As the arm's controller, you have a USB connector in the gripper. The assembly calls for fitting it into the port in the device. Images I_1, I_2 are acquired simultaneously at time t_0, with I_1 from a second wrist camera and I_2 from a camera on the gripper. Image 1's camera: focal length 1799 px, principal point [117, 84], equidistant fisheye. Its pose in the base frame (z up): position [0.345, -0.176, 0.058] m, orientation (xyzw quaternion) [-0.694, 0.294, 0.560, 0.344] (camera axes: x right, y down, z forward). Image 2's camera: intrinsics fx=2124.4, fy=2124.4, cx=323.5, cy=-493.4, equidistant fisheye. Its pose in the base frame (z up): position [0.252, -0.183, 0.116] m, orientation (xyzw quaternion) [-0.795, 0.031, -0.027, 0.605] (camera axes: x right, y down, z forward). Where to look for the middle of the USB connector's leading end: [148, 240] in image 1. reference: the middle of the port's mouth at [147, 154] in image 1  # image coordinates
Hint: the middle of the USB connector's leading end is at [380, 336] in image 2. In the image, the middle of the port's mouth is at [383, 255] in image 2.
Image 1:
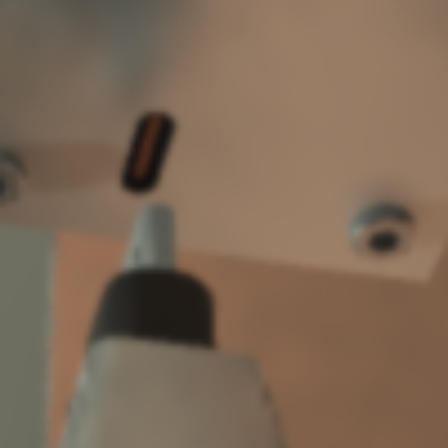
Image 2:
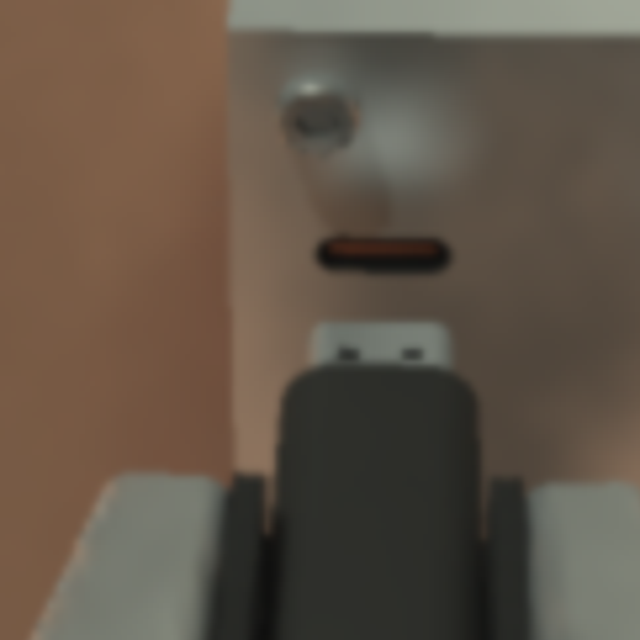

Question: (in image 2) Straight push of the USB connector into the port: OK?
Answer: Yes. It's lined up and straight, so slide it straight in.
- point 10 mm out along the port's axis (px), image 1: [149, 256]
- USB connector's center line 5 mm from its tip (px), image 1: [148, 295]
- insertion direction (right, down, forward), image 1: [0.00, -0.68, 0.73]
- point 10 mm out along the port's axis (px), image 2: [381, 352]
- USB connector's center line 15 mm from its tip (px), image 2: [376, 502]
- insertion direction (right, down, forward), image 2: [0.04, -0.27, 0.96]
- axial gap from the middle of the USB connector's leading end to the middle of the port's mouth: 8.5 mm
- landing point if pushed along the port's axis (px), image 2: [382, 255]
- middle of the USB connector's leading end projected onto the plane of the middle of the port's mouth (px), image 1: [146, 154]
